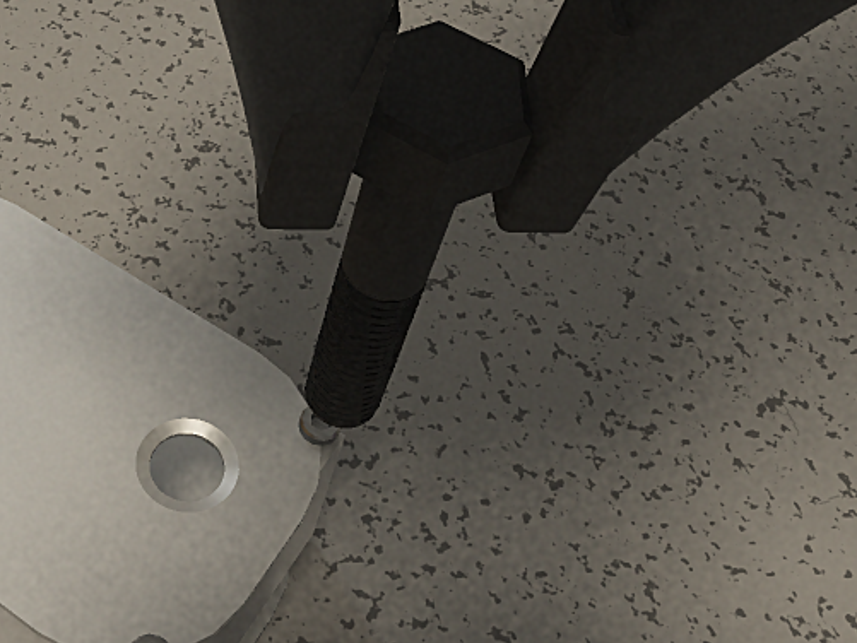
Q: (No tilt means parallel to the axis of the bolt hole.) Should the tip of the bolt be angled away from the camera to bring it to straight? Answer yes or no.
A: no
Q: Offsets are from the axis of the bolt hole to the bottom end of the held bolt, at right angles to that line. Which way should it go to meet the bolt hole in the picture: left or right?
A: Left
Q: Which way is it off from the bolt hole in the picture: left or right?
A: Right
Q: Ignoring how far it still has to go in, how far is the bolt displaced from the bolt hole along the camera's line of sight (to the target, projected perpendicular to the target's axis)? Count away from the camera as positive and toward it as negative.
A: +4.8 mm
